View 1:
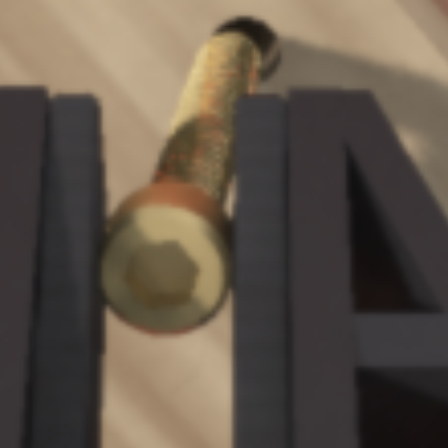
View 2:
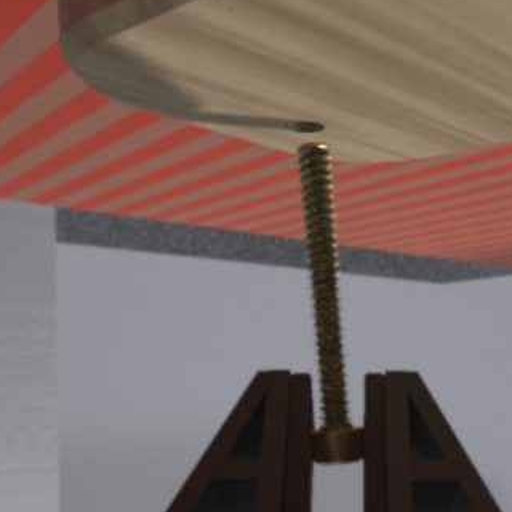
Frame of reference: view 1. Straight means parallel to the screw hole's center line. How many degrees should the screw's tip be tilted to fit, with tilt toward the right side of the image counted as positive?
-5°
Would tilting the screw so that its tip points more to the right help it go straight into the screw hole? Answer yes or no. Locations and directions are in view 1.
no
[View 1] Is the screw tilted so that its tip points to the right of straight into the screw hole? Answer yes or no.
yes
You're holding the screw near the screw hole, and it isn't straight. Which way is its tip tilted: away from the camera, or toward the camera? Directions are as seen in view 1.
away
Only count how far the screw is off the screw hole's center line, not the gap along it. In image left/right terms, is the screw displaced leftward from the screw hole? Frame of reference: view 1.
Yes
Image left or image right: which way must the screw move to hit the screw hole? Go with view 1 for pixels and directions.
Image right
